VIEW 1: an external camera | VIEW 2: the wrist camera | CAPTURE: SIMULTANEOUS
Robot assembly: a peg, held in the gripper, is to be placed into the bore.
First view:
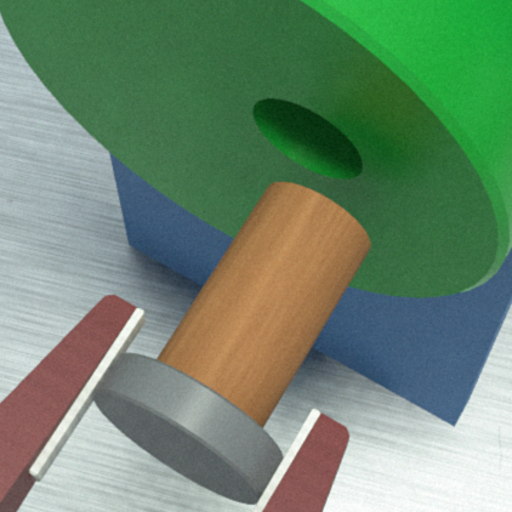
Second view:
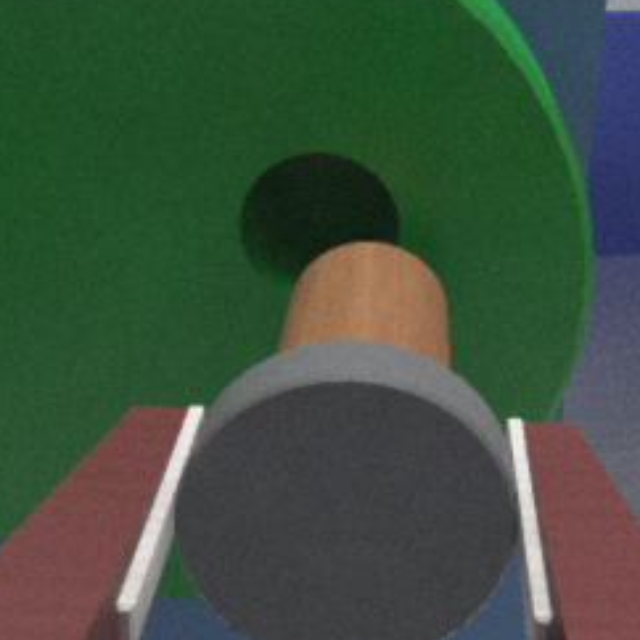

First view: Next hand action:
Move the peg 0.91 cm to the left and 0.70 cm nearer to the camera. Then slide it straight in.
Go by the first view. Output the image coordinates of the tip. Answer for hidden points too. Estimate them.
[317, 219]
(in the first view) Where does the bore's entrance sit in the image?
[307, 139]
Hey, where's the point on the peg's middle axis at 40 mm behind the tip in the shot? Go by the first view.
[201, 406]
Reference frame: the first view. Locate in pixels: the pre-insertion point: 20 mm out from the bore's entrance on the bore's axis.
[249, 228]
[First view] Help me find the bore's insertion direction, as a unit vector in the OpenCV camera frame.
[0.52, -0.76, 0.37]
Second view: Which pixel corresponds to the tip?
[368, 315]
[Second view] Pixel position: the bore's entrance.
[319, 228]
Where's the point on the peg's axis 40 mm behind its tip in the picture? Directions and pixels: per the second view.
[351, 480]
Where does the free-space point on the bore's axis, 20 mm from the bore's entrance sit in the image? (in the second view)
[306, 286]
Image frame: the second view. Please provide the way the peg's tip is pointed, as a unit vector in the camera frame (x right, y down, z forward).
[-0.04, -0.32, 0.95]
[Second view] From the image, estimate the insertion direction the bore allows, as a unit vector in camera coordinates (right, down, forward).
[-0.04, -0.32, 0.95]
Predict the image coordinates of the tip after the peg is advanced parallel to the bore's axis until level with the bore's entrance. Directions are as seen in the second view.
[371, 288]
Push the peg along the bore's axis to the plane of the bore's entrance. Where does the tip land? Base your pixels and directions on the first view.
[341, 180]
